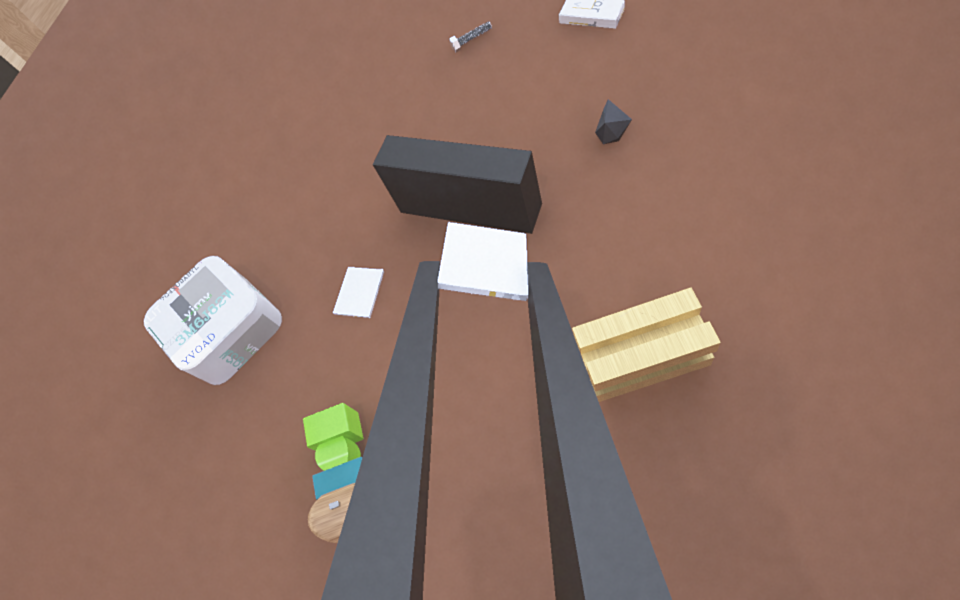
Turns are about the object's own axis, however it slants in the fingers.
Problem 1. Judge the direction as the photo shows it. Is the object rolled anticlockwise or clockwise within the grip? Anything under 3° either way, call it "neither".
clockwise
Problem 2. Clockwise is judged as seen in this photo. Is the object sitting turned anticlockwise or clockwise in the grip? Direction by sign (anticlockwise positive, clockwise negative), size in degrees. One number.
-7
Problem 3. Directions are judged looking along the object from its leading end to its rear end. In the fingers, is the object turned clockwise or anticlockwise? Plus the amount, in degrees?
anticlockwise, 7°
